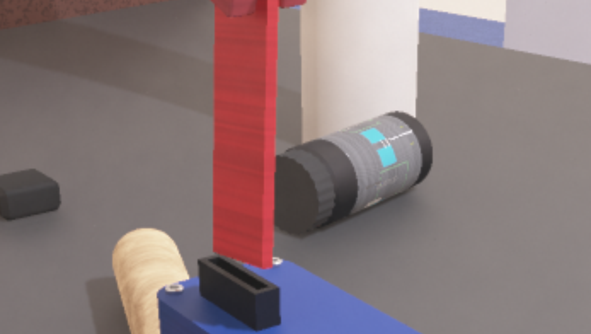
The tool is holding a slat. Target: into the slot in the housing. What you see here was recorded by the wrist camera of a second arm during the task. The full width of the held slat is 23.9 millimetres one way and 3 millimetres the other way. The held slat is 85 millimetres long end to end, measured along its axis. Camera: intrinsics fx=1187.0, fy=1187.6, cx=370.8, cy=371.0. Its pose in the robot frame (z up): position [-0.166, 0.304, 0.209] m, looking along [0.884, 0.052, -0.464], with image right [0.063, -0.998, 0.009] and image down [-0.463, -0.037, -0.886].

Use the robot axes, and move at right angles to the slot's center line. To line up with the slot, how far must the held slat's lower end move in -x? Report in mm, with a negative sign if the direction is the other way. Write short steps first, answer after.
Move right ≈ -1.2 mm, along [0.18, -0.98, 0.00]
Move away from the camera ≈ 3.5 mm, along [0.98, 0.18, 0.00]
x: -1.2 × 0.18 + 3.5 × 0.98 = 3.2 mm
So: -3.2
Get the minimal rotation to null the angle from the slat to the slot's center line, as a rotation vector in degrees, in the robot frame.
[-1, -11, 0]
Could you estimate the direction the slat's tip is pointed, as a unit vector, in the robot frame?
[-0.19, 0.02, -0.98]
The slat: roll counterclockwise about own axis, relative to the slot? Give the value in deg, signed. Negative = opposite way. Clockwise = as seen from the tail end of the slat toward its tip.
0
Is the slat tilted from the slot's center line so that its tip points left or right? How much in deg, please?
Left, 3°
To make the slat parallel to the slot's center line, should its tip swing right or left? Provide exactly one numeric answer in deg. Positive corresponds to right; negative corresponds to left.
3
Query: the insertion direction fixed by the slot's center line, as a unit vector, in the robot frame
[0.00, 0.00, -1.00]
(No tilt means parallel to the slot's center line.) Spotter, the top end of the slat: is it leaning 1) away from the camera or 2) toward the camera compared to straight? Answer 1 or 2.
1
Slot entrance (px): (237, 272)
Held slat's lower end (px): (241, 260)
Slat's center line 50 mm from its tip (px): (244, 56)
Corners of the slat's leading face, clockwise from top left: (212, 252), (222, 251), (272, 268), (262, 269)
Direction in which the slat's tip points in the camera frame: [-0.05, 0.96, 0.29]
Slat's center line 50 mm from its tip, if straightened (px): (232, 61)
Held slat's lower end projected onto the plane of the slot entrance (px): (242, 278)
